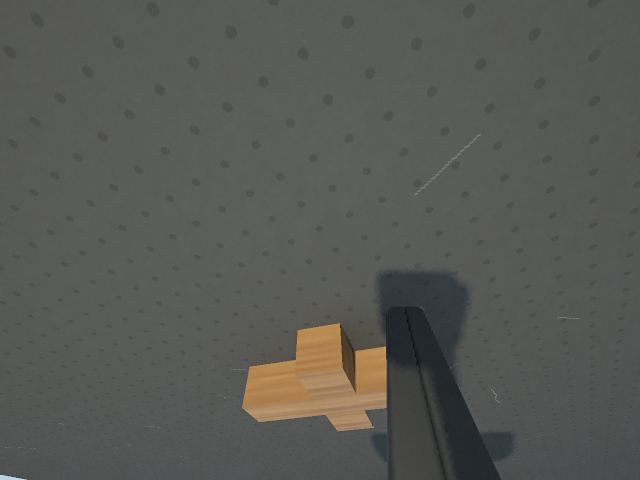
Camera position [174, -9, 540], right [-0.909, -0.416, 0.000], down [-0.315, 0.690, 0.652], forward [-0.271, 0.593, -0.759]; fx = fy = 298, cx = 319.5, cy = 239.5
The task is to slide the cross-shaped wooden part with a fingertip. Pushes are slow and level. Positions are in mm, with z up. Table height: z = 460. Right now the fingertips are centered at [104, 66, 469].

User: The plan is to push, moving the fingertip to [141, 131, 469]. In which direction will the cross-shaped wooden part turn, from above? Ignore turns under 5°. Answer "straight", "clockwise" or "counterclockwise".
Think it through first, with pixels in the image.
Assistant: The push goes from [403, 309] to [262, 363].
In the image, it goes mostly left.
The center of mass is at [338, 383].
The push's line passes above the center of mass.
Pushing left, above the center of mass, turns it counterclockwise.
Answer: counterclockwise

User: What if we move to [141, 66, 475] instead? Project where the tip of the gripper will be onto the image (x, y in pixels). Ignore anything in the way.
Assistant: [318, 295]

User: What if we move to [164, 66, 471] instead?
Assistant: [256, 268]

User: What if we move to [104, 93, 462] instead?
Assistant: [366, 327]
